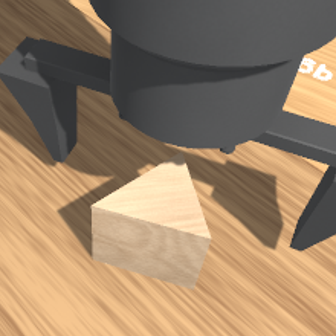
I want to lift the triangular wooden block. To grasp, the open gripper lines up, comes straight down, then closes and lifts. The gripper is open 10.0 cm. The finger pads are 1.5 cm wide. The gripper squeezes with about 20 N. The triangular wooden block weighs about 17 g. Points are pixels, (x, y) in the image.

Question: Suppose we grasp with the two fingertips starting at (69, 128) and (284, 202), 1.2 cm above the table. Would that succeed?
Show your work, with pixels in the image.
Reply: Way in: clear.
Between the pads: nothing. They close 0.7 cm to the side of it.
Answer: No
